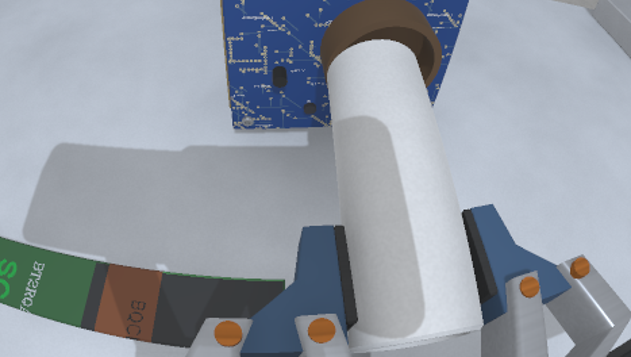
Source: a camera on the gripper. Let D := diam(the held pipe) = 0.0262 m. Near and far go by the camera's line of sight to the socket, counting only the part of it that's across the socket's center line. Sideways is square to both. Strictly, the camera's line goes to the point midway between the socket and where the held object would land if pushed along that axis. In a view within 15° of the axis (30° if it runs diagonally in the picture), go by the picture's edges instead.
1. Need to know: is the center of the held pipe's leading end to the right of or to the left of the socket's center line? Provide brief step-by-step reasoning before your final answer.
Tip at (372, 73), socket at (385, 69)
Gap along the axis ≈ 1.5 mm
Pushed straight in, it lands at (371, 70)
Its miss has a component of 13.2 px to the left
Scale that way ≈ 3.47 px/mm
Offset = 13.2 / 3.47 = 3.8 mm
Answer: Left

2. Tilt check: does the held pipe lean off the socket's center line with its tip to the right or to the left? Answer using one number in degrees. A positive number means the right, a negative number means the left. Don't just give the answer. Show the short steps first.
Tip at (372, 73)
50 mm back along its center line: (404, 245)
If it were straight, that would be at (422, 236)
The difference has a component of 19.8 px to the left
At about 4.84 px/mm, that's 19.8 / 4.84 = 4.1 mm
Its back end leans asin(4.1 / 50) = 5° that way, so its tip points to the right
Answer: +5

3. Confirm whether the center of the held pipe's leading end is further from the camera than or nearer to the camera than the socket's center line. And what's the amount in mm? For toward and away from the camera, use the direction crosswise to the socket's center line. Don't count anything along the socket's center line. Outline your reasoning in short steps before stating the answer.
Tip at (372, 73), socket at (385, 69)
Gap along the axis ≈ 1.5 mm
Pushed straight in, it lands at (371, 70)
Its miss has a component of 4.5 px nearer to the camera
Scale that way ≈ 2.47 px/mm
Offset = 4.5 / 2.47 = 1.8 mm
Answer: Nearer, 1.8 mm

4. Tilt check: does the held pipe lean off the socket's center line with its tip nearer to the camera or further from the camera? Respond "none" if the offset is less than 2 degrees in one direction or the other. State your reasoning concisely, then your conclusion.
Tip at (372, 73)
50 mm back along its center line: (404, 245)
If it were straight, that would be at (422, 236)
The difference has a component of 4.7 px further from the camera
At about 1.61 px/mm, that's 4.7 / 1.61 = 2.9 mm
Its back end leans asin(2.9 / 50) = 3° that way, so its tip points nearer to the camera
Answer: Nearer
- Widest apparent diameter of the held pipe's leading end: 91 px
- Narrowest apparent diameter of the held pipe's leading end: 61 px
